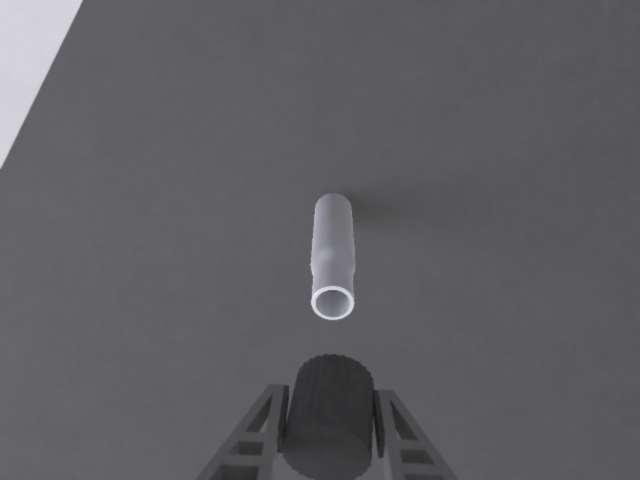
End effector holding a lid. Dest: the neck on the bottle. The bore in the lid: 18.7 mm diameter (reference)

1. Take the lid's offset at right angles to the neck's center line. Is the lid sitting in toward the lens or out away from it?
in
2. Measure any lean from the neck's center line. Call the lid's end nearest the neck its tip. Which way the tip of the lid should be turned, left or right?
It should be turned to the left.
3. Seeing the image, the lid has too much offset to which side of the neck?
The right
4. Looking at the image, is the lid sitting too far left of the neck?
No
